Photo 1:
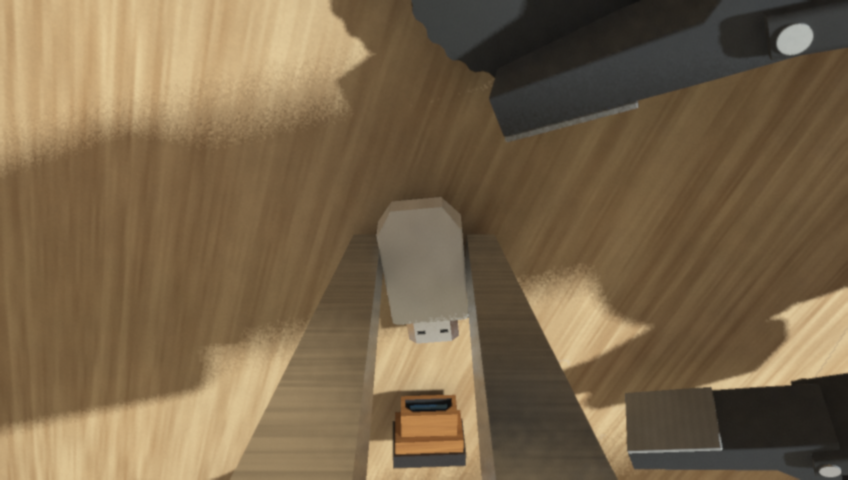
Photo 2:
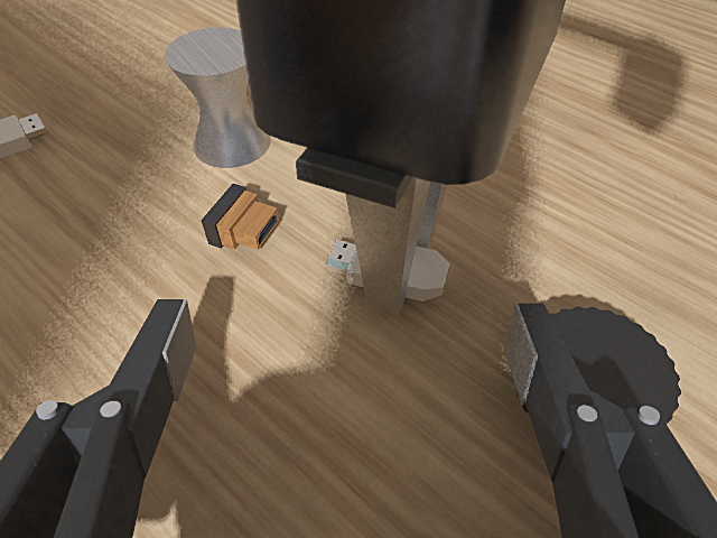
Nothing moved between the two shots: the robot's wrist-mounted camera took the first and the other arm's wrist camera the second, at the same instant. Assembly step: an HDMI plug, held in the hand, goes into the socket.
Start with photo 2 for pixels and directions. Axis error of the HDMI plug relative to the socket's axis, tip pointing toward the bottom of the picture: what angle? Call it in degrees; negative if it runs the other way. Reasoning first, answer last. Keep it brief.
Tip at (332, 252)
30 mm back along its center line: (408, 270)
If it were straight, that would be at (405, 277)
The difference has a component of 7.1 px toward the top of the picture
At about 2.71 px/mm, that's 7.1 / 2.71 = 2.6 mm
Its tail end leans asin(2.6 / 30) = 5° that way, so its tip points toward the bottom of the picture
So: 5
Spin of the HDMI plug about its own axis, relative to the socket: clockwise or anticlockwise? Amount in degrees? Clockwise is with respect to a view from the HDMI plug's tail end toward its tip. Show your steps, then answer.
Across its tip, its midline runs from (325, 265) to (338, 240)
Matched to the socket, that would run from (325, 266) to (338, 240)
So it's rolled about 2° clockwise
So: 2° clockwise
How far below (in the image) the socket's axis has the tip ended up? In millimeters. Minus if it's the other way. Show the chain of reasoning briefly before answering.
Tip at (332, 252), socket at (267, 228)
Gap along the axis ≈ 28.9 mm
Pushed straight in, it lands at (265, 231)
Its miss has a component of 2.8 px toward the bottom of the picture
Scale that way ≈ 2.53 px/mm
Offset = 2.8 / 2.53 = 1.1 mm
So: 1.1
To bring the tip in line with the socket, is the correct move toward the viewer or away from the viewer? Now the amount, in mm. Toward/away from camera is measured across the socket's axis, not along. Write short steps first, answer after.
Photo 2: tip at (332, 252), socket at (267, 228)
Photo 1: tip at (434, 337), socket at (428, 405)
Let g be the gap along the axis, d the offset away from photo 2's camera, and s the offset downward in photo 2
s ≈ 1.1 mm
In photo 2 it looks 25.8 mm out along the axis: 0.91 g + 0.42 d = 25.8
In photo 1 it looks 1.4 mm across the axis (right is positive): -0.65 d + 0.76 s = 1.4
Solving: g = 28.8 mm, d = -0.9 mm
So: 0.9 mm away
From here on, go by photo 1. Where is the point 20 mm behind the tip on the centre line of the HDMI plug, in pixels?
(426, 282)
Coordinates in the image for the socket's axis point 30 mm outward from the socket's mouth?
(429, 334)
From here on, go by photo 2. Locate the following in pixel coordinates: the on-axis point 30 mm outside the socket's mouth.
(336, 251)
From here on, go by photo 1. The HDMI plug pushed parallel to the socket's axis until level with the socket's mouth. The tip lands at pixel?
(433, 405)
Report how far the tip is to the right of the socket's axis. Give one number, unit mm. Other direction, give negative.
1.4
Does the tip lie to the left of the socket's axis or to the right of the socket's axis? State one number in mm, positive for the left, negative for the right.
-1.4
